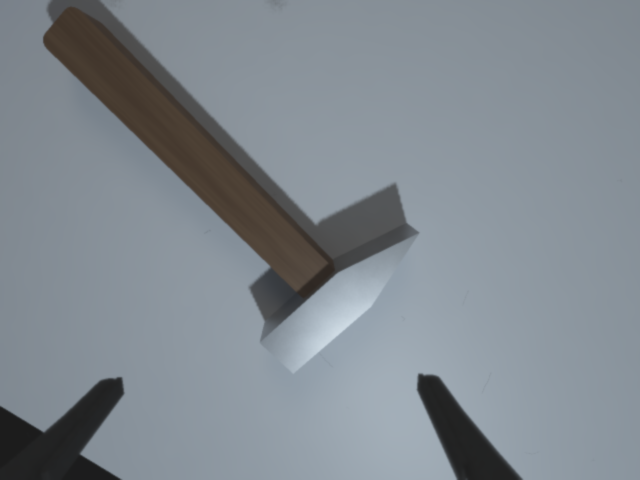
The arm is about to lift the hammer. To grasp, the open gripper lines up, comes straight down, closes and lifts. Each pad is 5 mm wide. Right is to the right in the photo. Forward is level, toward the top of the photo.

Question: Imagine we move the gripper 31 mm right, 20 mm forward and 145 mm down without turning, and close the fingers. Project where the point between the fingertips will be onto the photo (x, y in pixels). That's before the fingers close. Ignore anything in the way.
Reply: (340, 219)

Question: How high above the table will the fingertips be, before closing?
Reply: 17 mm

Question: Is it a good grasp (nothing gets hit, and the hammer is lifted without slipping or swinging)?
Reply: No
